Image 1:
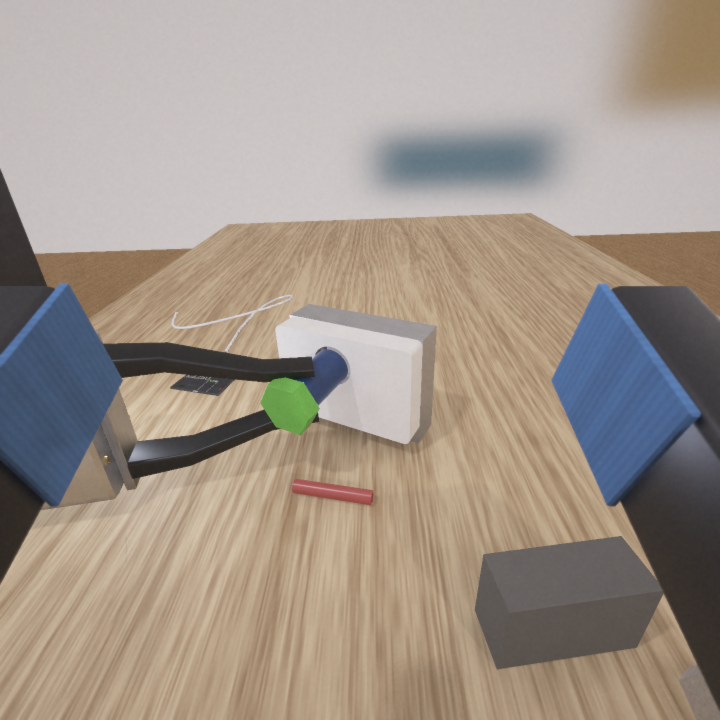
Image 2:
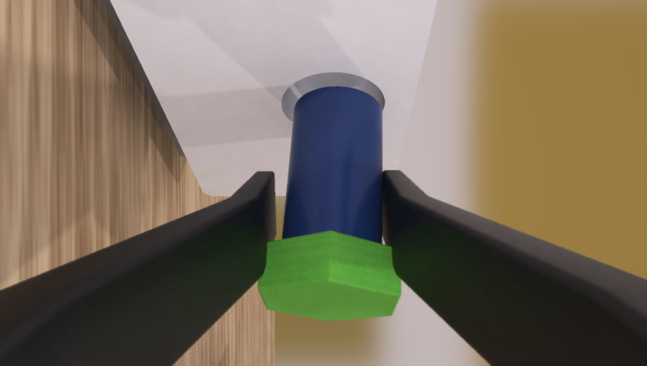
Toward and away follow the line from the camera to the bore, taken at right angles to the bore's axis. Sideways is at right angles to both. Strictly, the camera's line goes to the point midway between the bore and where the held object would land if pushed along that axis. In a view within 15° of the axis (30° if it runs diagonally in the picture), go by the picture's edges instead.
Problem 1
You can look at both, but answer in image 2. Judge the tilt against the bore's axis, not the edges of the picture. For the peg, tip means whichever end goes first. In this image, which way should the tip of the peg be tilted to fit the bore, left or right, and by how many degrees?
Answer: Left, 3 degrees
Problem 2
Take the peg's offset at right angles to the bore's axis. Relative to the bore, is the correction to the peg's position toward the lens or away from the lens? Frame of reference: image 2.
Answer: Toward the lens
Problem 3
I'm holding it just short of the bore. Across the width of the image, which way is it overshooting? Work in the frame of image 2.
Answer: To the right.
